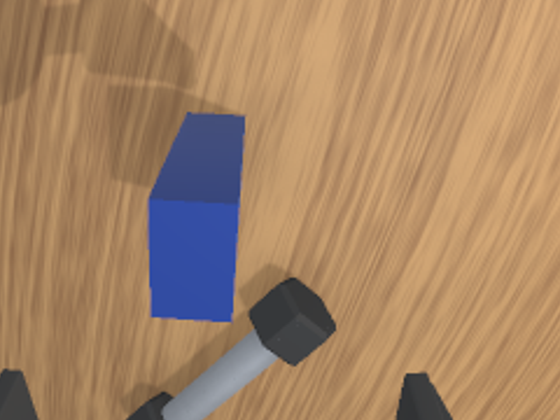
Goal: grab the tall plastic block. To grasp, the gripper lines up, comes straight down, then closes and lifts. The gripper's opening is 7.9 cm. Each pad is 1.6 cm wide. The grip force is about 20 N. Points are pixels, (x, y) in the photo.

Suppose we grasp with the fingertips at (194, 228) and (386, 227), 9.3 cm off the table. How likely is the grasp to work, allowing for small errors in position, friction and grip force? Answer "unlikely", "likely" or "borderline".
unlikely
